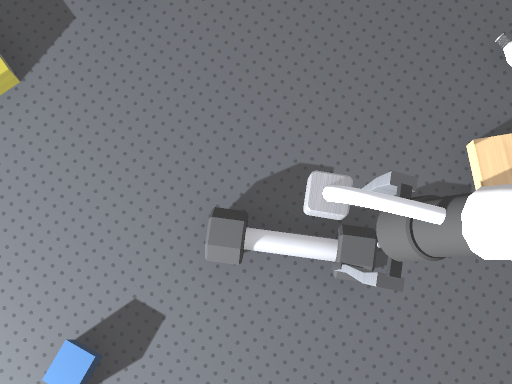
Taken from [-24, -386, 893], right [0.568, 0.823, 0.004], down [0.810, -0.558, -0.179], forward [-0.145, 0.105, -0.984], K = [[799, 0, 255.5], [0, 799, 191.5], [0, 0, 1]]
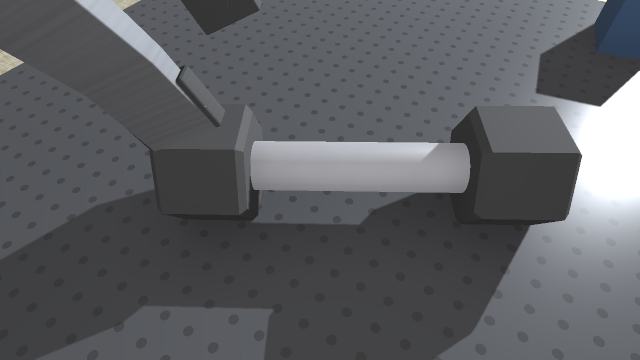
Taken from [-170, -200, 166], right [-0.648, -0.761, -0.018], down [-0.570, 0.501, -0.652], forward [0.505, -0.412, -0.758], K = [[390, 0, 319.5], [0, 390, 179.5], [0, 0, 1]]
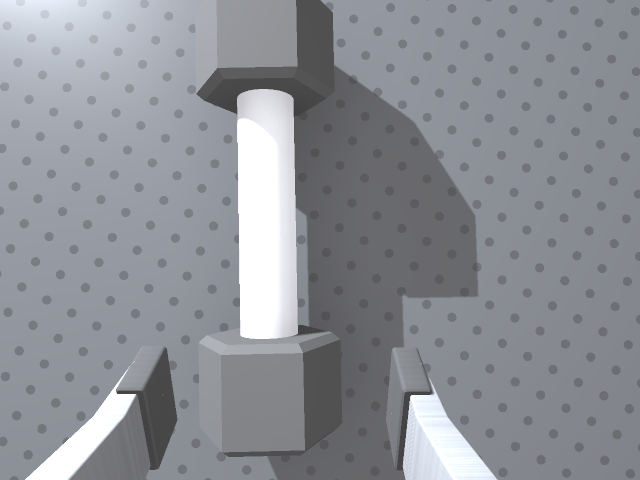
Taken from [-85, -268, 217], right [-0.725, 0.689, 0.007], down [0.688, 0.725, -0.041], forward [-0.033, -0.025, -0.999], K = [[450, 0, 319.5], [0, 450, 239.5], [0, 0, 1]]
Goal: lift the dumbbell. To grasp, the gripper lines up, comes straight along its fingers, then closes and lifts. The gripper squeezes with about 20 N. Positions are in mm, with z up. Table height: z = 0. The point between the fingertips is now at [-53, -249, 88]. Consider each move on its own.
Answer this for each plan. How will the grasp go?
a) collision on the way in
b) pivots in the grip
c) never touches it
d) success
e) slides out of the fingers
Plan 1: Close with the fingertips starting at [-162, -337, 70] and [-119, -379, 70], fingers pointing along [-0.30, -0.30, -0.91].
c
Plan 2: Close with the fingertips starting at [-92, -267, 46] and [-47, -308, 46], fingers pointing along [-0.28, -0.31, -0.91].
c
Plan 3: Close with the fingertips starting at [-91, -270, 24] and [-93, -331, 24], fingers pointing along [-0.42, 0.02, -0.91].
a
